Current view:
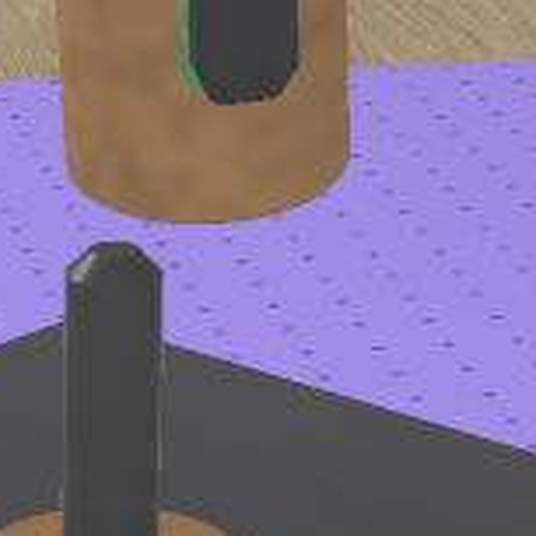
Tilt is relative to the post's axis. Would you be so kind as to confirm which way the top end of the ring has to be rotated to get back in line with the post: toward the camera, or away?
Away

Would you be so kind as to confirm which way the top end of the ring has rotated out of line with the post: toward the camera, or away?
Toward

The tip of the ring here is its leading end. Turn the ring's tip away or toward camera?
toward

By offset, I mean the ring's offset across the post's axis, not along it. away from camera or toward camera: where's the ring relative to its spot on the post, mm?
toward camera, 13 mm

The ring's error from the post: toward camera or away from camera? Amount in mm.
Toward camera, 13 mm.

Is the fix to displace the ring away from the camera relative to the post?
Yes

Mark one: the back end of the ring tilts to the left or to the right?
left

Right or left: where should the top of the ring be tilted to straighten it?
right

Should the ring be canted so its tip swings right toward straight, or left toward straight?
Left

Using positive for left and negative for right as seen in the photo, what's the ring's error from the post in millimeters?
-5 mm

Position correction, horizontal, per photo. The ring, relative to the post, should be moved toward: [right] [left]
Left
